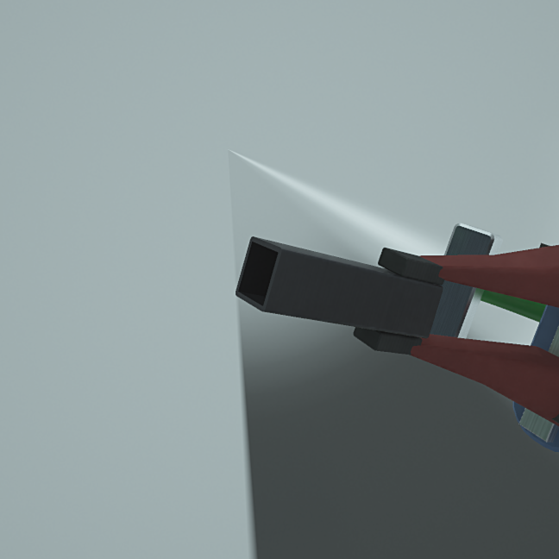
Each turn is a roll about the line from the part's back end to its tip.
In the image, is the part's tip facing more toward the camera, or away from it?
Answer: Toward
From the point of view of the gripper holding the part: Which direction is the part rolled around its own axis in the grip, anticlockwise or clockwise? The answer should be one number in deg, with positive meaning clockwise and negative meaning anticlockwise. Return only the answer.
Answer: 5
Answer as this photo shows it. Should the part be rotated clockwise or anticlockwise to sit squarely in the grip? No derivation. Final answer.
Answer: Clockwise
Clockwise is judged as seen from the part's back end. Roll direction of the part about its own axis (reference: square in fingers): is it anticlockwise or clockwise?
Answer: Clockwise
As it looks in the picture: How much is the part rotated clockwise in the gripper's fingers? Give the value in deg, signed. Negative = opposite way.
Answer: -5
